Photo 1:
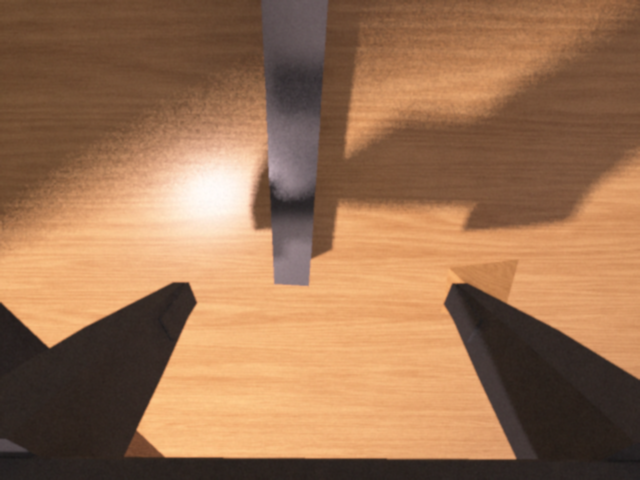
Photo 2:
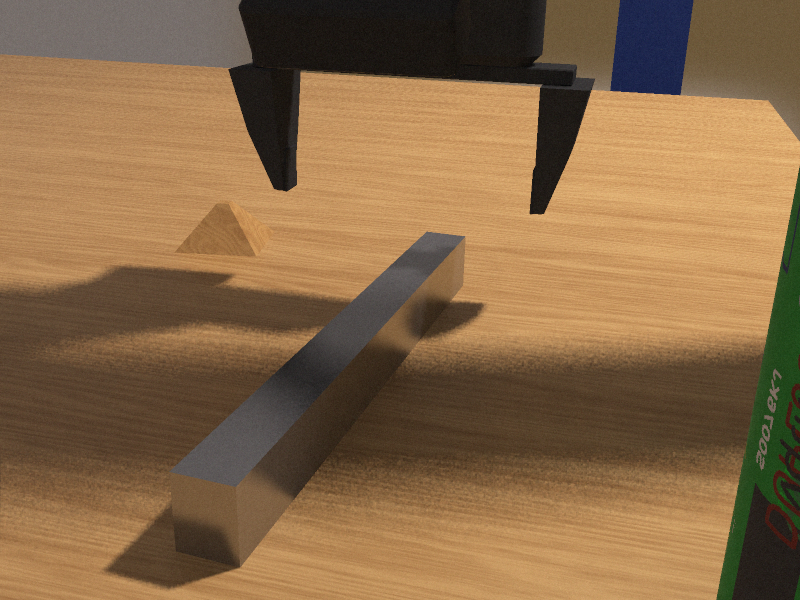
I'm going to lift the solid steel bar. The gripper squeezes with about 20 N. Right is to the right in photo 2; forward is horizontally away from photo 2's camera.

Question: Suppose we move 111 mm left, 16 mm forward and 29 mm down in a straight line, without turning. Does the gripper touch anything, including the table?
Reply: No.
